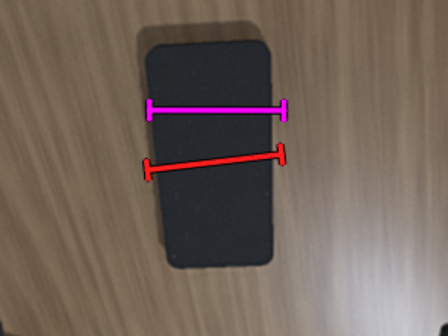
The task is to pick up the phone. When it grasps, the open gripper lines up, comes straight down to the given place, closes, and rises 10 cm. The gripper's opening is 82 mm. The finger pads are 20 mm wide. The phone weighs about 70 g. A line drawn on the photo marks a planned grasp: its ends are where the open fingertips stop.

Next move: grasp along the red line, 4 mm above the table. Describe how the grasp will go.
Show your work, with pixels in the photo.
Open fingertips: [147, 169] and [281, 154]
Way in: clear.
The fingers overlap it by 5 mm from their tips.
Width at the pads: 70 mm
Once gripped, the pads press on it about 5° from head-on.
Weight: about 70 g
Center of mass: [214, 163], 1 mm horizontally from the middle of where it's gripped
The pads can hold that.
Answer: It's held firmly, and lifts cleanly.
